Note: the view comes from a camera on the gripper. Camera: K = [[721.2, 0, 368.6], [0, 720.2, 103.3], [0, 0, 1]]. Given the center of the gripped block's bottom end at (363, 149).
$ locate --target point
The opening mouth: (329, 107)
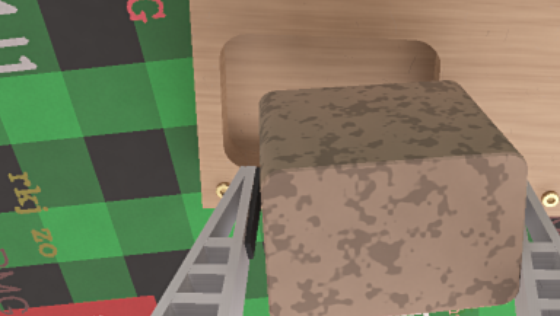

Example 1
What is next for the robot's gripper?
Swing the gripped block's back end 7° to the left and 9° away from the viewer, pivoting on its leading end. Twist it 3° clockwise, as seen from its back end. Shift the gripped block 7.0 mm to the left. Then push it straight in.
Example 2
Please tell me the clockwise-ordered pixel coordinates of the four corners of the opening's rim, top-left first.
(218, 32), (443, 41), (428, 174), (224, 169)
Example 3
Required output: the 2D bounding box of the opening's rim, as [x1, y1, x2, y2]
[218, 32, 443, 174]
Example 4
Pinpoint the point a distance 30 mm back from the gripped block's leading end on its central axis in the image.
(390, 220)
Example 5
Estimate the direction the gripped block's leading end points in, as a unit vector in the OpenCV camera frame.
[-0.15, -0.33, 0.93]
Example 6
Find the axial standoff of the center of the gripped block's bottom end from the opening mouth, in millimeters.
15.3 mm
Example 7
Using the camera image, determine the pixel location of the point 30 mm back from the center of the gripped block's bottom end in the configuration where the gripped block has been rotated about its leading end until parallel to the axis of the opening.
(368, 244)
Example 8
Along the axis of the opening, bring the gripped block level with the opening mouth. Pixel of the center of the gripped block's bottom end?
(361, 112)
